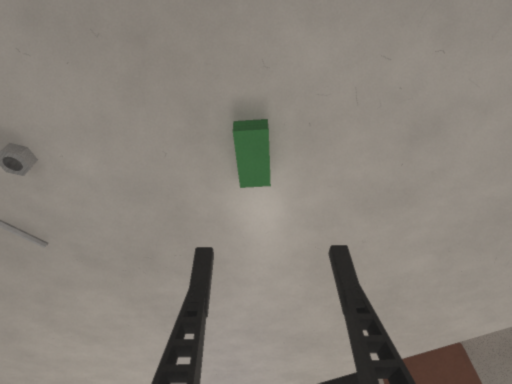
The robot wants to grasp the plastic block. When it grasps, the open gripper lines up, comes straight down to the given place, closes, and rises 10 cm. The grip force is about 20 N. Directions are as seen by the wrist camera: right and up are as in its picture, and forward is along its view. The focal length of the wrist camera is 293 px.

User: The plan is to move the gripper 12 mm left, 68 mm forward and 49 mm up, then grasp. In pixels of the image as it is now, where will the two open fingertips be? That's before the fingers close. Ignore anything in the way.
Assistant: [210, 166] and [289, 165]

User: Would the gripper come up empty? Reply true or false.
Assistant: false
